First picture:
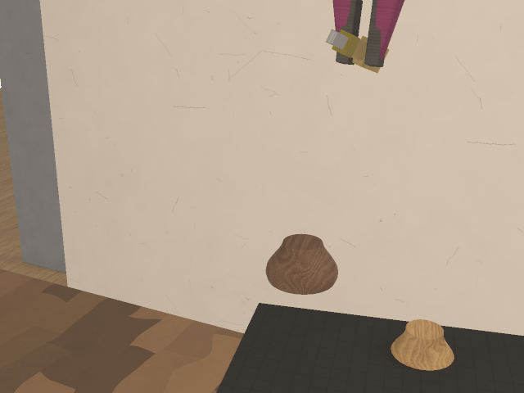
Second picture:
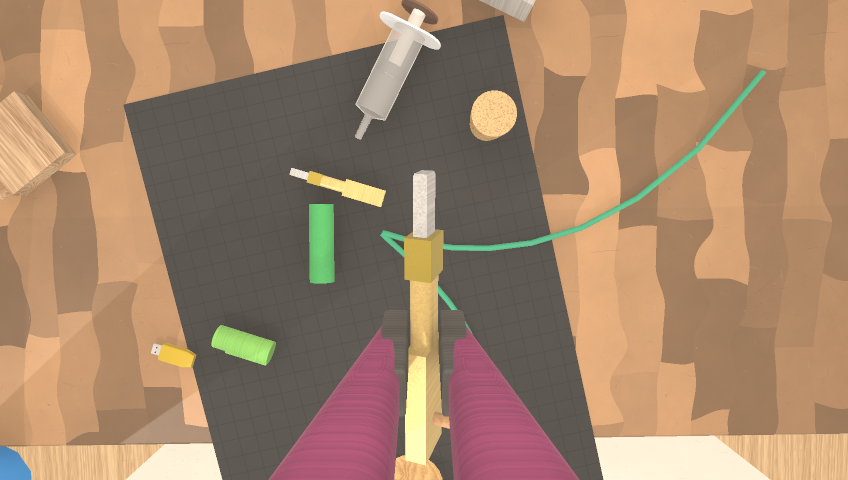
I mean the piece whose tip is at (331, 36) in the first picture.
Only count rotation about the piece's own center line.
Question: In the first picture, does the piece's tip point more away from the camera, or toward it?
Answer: Toward

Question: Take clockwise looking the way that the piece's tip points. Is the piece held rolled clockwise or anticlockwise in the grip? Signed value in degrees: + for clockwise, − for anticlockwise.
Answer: -20

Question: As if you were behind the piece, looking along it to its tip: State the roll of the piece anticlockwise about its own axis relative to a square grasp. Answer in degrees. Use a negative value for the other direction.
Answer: 20

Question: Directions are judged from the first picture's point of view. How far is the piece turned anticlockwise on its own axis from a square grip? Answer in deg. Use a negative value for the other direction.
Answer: -20
